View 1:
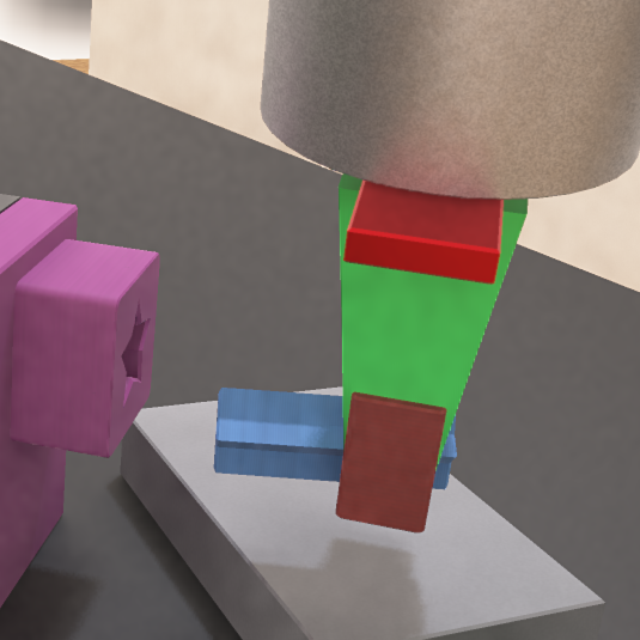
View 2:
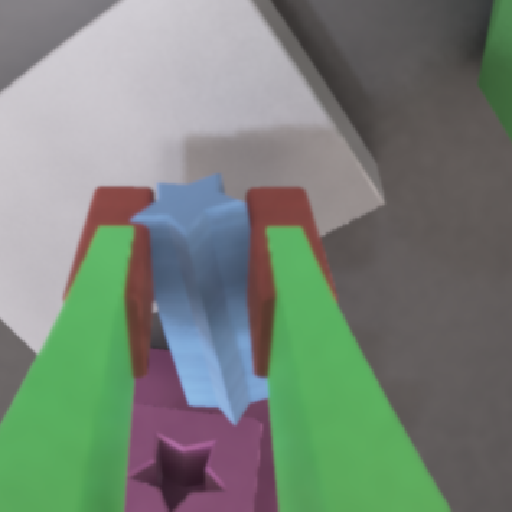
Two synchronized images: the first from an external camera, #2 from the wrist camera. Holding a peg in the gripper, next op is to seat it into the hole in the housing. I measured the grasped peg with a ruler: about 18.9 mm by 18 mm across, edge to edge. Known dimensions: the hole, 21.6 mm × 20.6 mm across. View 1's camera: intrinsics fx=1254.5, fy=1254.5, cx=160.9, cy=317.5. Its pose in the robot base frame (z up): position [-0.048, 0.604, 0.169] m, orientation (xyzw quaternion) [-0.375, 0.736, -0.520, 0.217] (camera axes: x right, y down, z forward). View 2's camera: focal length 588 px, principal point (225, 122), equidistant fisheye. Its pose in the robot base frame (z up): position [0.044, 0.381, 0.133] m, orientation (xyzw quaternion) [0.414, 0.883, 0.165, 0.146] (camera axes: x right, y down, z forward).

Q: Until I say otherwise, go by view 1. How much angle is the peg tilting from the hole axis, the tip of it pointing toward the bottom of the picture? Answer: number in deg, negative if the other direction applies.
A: 6
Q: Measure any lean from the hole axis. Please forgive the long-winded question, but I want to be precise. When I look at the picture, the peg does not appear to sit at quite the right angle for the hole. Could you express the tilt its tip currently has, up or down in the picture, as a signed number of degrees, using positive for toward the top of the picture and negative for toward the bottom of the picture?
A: -6°
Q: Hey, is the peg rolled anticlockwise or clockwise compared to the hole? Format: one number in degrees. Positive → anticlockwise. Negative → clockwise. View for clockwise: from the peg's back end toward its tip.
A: 9
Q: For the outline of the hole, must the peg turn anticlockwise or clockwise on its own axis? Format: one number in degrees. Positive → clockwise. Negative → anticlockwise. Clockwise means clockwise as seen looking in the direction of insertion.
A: 9
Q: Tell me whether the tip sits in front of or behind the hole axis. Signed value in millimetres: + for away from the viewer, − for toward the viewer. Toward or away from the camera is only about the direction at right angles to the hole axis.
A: -6.1
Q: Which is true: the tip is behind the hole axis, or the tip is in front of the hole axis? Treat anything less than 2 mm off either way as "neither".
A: In front
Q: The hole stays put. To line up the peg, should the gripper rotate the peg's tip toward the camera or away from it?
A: Rotate the tip 9° away from the camera.
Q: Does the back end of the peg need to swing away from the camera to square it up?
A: No
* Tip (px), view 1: (216, 426)
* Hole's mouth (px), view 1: (135, 352)
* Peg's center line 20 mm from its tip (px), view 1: (309, 432)
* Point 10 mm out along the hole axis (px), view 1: (178, 359)
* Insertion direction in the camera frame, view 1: [-0.97, -0.15, 0.20]
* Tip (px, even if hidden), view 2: (233, 390)
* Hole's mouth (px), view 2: (178, 470)
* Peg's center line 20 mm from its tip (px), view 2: (217, 327)
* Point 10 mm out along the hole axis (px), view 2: (177, 447)
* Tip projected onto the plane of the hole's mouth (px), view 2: (230, 445)
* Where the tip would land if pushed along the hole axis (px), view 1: (119, 409)
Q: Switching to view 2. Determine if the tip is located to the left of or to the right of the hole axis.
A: Right
